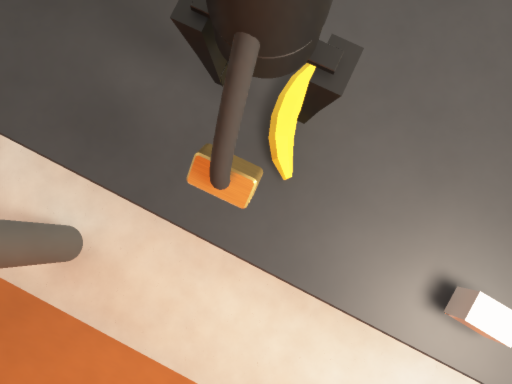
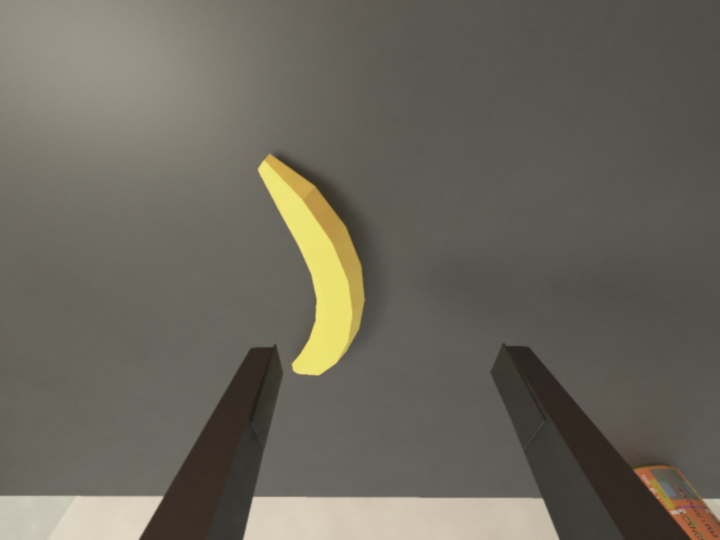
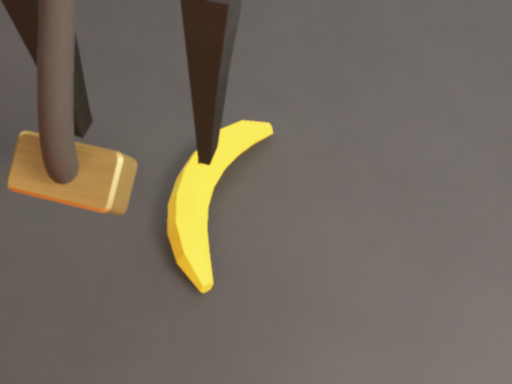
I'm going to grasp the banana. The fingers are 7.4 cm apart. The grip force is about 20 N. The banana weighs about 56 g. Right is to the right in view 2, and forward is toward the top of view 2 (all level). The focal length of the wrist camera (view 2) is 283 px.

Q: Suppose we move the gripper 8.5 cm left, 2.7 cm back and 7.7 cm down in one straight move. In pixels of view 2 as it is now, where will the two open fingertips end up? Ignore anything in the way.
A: (177, 285) and (297, 284)

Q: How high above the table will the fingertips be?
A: -0.2 cm

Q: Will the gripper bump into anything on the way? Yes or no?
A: Yes

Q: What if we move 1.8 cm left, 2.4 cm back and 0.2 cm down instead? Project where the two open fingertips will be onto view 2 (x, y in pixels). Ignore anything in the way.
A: (244, 394) and (432, 393)

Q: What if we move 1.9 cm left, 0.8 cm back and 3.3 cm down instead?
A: (258, 310) and (421, 309)

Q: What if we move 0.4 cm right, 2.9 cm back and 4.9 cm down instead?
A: (316, 318) and (453, 318)
